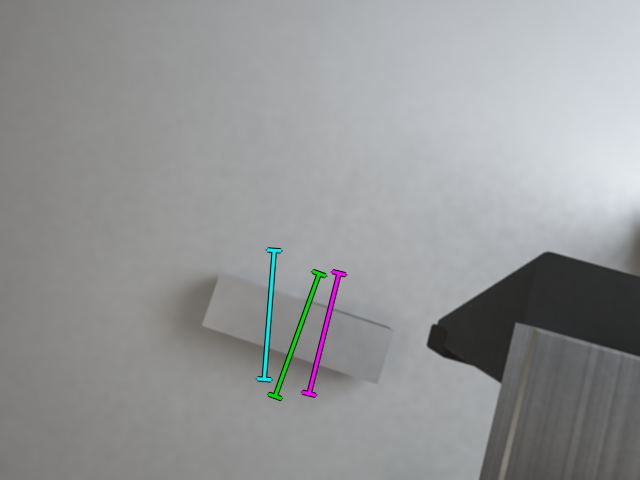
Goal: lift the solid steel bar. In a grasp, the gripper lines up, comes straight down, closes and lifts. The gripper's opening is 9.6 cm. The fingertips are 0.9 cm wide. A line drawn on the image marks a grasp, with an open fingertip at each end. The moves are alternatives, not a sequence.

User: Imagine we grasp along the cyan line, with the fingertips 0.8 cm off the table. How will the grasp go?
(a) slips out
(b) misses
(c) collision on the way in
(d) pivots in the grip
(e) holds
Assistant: d

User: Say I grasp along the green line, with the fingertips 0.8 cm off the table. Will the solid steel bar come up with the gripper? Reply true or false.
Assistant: true

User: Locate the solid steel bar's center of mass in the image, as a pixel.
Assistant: [298, 325]
